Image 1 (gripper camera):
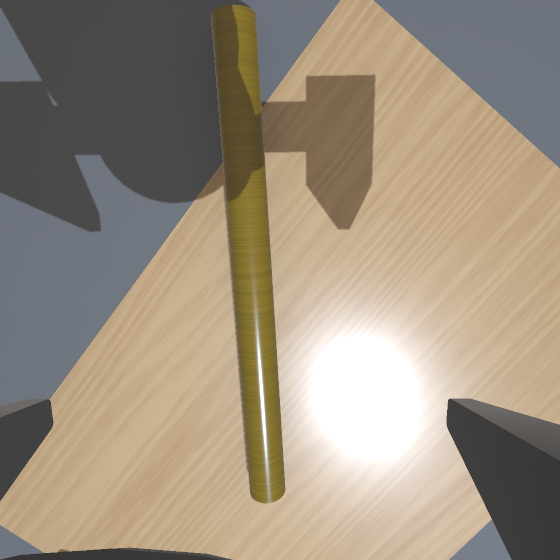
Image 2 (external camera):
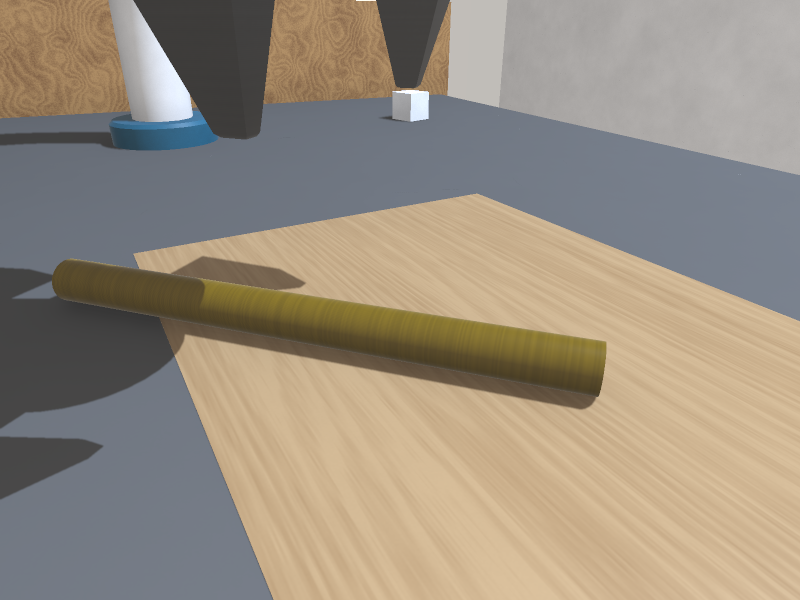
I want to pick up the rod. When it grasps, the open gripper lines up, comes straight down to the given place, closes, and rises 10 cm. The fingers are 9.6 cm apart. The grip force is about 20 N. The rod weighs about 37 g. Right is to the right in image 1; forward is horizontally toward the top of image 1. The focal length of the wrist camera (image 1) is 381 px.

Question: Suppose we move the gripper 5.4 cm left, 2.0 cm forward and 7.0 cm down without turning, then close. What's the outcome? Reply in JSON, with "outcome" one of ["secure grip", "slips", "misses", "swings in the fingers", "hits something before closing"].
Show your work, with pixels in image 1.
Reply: Open fingertips: (20, 278) and (249, 276)
Their height above the table: 0.7 cm
Way in: a finger hits the rod at (250, 273).
Answer: {"outcome": "hits something before closing"}
